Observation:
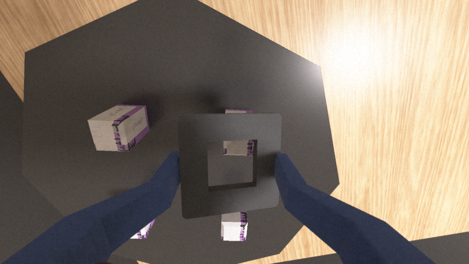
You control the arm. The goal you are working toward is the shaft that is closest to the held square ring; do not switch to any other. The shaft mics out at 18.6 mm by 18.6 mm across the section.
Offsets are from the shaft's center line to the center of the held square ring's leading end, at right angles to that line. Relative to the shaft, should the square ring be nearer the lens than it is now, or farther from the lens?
Nearer

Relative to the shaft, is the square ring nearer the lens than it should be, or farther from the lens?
Farther

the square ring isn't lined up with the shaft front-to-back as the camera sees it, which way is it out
back, away from the camera

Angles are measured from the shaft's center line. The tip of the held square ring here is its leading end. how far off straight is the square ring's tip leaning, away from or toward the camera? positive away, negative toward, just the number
+14.8°

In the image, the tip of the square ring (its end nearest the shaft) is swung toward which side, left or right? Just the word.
left

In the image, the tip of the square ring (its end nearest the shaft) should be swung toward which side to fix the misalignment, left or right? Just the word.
right

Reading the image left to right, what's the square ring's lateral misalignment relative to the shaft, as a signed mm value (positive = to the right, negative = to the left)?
-5.3 mm

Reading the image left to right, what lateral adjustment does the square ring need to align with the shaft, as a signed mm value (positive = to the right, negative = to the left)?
+5.3 mm
